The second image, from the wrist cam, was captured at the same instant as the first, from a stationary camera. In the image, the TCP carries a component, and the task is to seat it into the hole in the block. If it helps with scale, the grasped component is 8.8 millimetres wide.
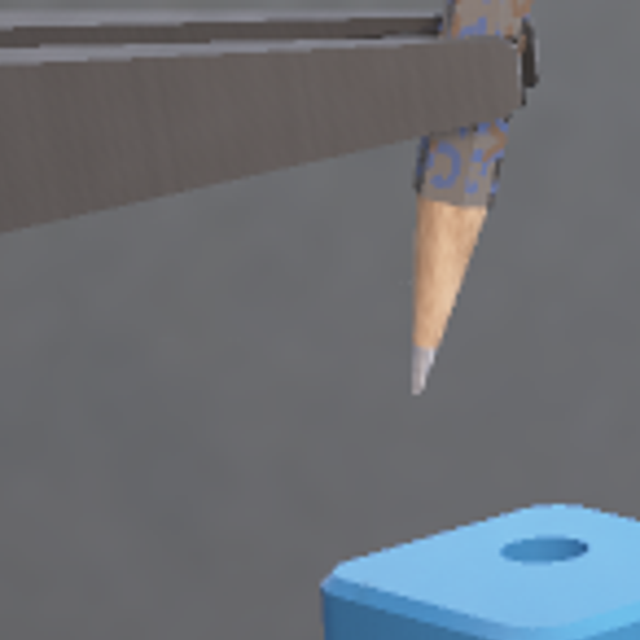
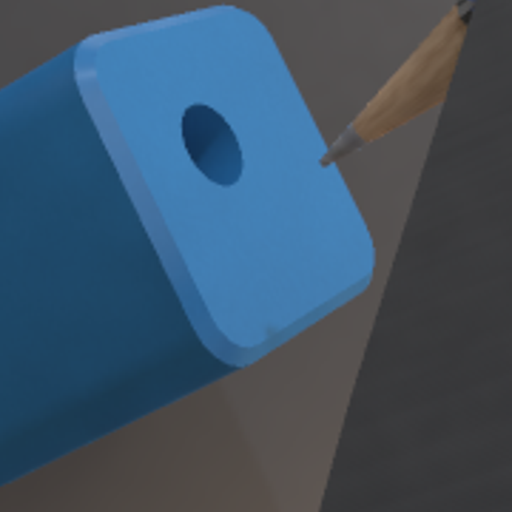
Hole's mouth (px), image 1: [544, 549]
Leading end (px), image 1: [416, 392]
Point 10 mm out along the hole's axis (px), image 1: [539, 456]
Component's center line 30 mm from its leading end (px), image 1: [469, 104]
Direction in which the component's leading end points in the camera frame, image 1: [-0.20, 0.89, 0.41]
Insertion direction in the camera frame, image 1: [0.04, 0.90, 0.43]
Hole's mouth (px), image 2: [212, 144]
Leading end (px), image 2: [322, 163]
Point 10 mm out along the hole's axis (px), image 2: [285, 104]
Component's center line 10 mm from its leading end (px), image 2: [400, 100]
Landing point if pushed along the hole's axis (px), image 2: [191, 233]
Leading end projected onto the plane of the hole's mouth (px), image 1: [426, 548]

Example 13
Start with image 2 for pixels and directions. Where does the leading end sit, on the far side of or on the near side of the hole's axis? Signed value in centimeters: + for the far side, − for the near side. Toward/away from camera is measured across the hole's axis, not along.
-1.06

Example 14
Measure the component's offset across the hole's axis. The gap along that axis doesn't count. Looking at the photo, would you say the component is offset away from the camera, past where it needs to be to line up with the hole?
No

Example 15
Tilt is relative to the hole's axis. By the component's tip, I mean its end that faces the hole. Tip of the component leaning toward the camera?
Yes

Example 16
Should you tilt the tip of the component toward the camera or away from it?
away

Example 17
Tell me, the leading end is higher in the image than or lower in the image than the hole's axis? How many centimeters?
Lower, 0.69 cm

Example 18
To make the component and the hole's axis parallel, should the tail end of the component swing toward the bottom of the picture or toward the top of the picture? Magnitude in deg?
Down, 10 degrees

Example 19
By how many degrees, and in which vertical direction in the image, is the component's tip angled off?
10° down
